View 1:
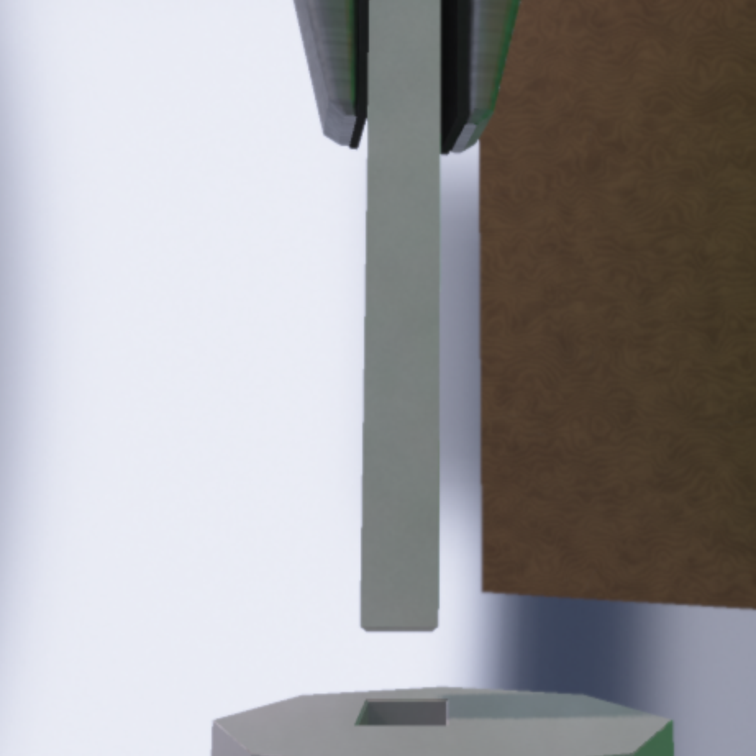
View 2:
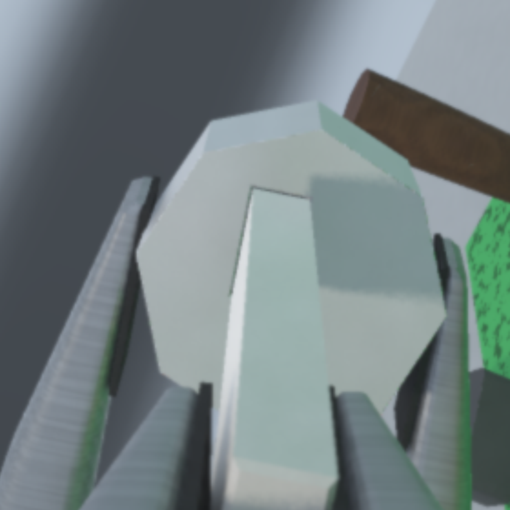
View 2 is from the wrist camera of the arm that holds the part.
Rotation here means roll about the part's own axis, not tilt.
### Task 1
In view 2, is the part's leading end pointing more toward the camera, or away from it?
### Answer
Away

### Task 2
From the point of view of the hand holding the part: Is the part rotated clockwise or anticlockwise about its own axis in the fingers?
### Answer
Clockwise

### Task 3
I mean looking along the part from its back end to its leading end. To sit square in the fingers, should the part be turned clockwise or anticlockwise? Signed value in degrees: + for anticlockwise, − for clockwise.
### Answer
10.0

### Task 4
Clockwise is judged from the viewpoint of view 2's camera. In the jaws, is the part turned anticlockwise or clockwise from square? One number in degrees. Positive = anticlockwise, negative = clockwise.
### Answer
-10.0
